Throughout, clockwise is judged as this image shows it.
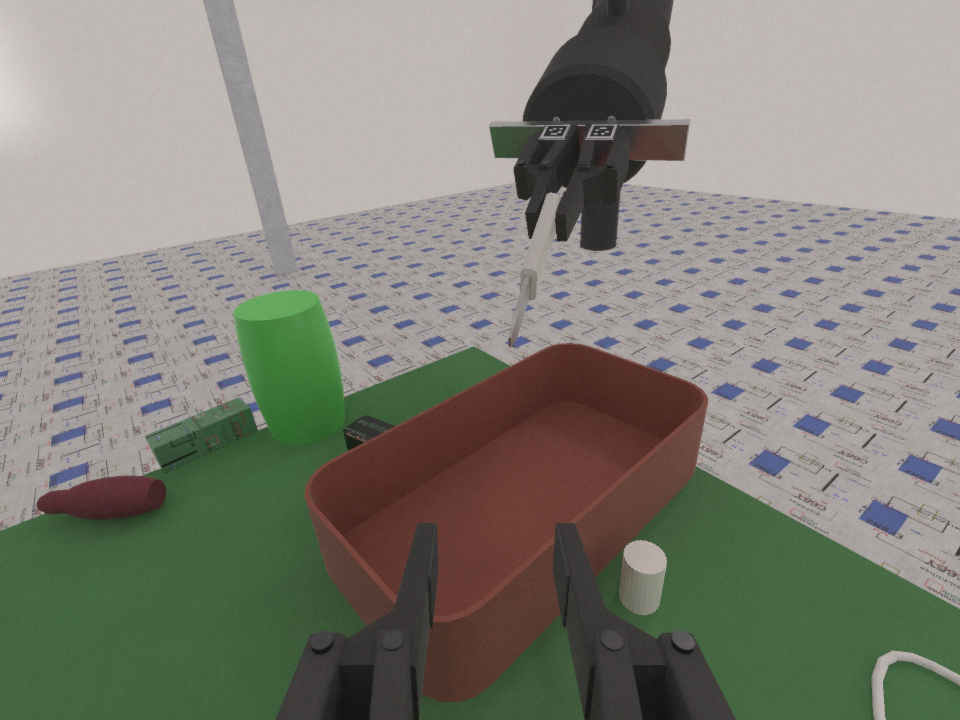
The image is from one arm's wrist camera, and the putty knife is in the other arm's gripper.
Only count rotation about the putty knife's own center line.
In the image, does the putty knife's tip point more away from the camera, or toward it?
toward
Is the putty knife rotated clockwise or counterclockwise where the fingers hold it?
clockwise
